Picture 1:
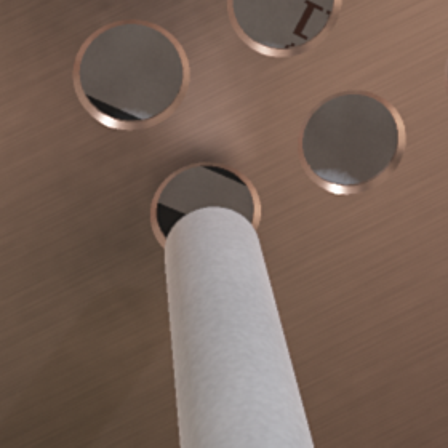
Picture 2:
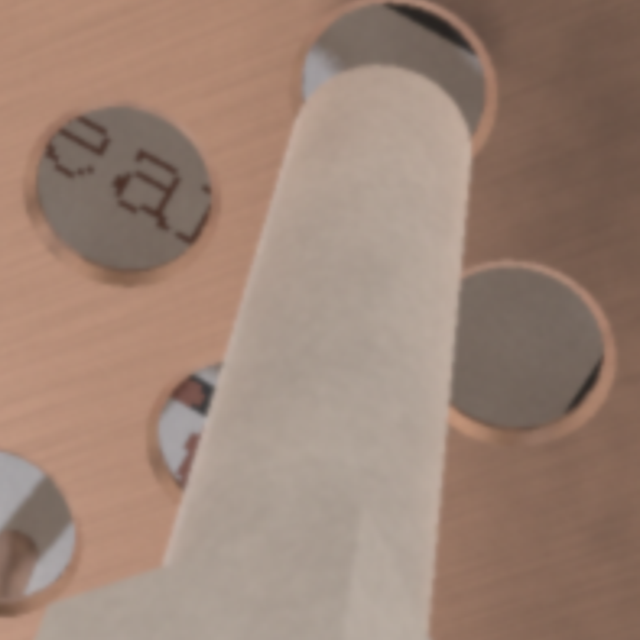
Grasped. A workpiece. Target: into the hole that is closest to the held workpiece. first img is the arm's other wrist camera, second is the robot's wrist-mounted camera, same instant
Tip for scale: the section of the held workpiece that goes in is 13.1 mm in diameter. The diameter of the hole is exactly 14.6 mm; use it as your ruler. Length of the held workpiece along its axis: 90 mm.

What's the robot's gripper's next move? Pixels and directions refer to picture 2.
It's lined up and straight, so guide it straight in.
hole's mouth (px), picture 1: (205, 213)
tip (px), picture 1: (212, 251)
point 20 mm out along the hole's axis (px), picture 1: (216, 275)
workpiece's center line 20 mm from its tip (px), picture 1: (224, 322)
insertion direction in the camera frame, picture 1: [-0.14, -0.29, 0.95]
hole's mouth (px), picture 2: (392, 93)
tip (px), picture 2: (381, 149)
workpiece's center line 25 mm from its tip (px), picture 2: (351, 303)
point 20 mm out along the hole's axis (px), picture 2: (372, 195)
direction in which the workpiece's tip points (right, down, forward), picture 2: [0.14, -0.23, 0.96]
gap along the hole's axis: 12 mm
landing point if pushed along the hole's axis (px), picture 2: (392, 90)
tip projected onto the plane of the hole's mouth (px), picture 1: (205, 215)
